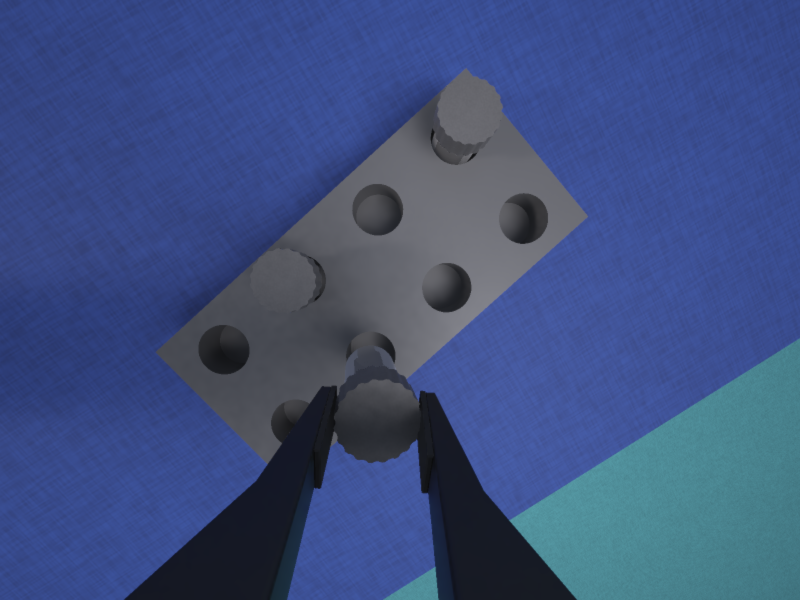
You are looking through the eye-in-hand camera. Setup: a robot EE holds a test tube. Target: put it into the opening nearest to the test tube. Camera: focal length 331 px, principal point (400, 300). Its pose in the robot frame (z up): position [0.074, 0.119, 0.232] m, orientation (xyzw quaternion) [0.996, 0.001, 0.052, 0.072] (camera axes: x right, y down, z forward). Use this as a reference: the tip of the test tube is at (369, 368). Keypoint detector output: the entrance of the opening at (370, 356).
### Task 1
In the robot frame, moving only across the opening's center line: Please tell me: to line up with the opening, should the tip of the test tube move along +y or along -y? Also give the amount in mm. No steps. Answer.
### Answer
0.9 mm +y

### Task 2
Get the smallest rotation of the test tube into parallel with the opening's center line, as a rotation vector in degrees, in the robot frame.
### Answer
[-3, -6, 0]

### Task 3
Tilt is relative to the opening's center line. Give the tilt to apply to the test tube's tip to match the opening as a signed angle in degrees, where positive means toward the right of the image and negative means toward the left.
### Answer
+6°

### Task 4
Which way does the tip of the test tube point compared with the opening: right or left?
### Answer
Left

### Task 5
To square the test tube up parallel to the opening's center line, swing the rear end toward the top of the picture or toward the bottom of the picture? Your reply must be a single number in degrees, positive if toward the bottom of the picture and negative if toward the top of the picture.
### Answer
-3

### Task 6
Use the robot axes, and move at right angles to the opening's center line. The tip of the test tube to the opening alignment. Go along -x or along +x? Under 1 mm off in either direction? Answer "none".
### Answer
none

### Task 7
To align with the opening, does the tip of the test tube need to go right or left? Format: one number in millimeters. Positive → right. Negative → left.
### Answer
-0.4

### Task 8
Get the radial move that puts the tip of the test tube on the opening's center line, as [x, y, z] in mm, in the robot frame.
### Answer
[-0.4, 0.9, -0.1]

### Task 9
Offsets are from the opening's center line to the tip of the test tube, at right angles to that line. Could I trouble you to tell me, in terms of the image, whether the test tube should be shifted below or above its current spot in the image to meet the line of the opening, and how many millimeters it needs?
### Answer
Above, 0.9 mm

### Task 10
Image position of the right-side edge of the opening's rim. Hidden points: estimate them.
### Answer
(395, 355)

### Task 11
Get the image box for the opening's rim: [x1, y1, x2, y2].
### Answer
[346, 331, 395, 380]

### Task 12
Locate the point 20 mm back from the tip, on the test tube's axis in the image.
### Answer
(372, 385)

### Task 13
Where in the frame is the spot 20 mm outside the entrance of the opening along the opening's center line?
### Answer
(368, 366)

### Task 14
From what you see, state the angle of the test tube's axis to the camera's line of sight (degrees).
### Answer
19

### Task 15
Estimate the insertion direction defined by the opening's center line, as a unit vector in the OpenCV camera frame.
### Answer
[-0.04, -0.07, 1.00]

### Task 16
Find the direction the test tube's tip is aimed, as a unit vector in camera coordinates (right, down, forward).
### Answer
[-0.15, -0.13, 0.98]

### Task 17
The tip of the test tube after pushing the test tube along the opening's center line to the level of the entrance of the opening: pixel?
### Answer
(371, 357)

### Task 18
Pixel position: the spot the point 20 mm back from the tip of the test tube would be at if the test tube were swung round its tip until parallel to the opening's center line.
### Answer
(367, 382)
